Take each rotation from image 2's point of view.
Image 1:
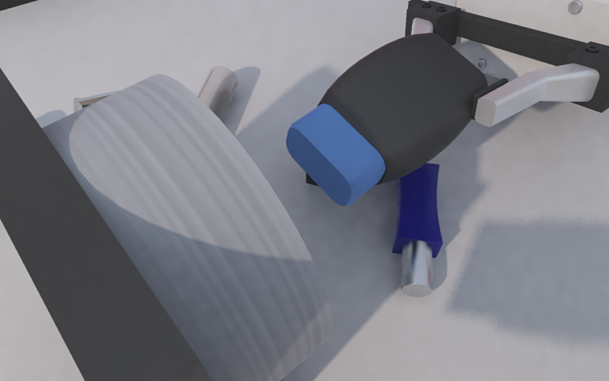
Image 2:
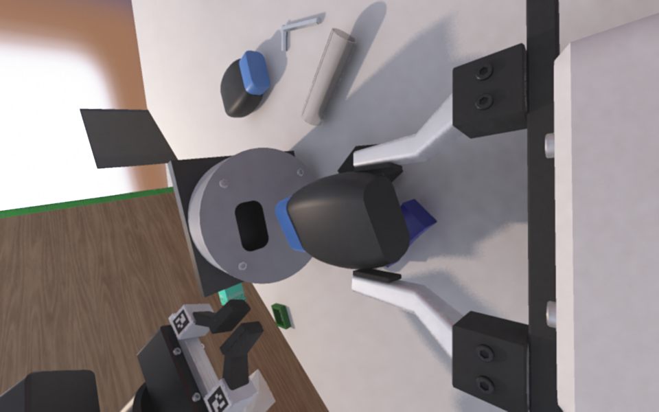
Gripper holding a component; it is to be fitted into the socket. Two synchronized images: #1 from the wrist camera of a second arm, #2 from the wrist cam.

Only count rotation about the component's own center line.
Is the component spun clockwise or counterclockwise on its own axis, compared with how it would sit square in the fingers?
Counterclockwise

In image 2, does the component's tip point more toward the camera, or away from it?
Away

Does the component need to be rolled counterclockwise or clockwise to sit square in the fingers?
Clockwise
